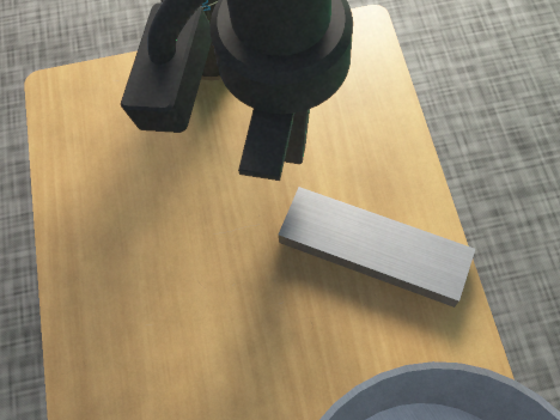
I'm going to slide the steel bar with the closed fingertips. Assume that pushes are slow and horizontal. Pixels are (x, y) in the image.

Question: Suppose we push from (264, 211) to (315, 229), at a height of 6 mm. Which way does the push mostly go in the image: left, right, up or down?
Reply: right

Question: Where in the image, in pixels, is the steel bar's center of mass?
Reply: (375, 245)

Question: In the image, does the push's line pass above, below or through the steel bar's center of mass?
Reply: Through it

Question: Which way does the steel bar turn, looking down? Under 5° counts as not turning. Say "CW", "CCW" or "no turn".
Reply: no turn
